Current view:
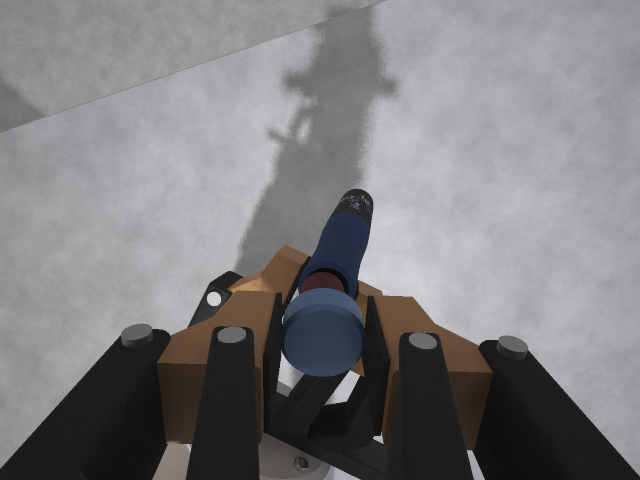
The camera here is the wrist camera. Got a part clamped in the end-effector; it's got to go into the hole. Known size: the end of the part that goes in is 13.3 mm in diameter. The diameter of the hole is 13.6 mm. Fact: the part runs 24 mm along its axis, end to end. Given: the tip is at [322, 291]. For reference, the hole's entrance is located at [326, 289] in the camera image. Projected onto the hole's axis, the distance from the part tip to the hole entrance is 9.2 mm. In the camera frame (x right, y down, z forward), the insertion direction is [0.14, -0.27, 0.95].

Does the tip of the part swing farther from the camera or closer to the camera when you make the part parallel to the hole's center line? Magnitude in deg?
1° farther
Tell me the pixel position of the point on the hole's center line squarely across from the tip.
[321, 302]
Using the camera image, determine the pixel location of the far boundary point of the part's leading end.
[315, 308]
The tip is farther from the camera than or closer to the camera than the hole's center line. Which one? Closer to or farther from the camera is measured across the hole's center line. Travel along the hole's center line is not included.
closer
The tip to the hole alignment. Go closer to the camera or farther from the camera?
farther
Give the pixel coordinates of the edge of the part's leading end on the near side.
[329, 273]
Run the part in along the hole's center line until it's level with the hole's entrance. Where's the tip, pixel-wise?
[327, 278]
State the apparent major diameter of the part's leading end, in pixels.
42
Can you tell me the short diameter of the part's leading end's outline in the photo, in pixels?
37
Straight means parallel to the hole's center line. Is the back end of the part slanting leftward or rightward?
It slants rightward.
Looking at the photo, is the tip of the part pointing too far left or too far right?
It's pointing too far left.
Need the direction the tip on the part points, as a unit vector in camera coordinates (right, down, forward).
[-0.02, -0.34, 0.94]
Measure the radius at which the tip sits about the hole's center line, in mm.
3.5
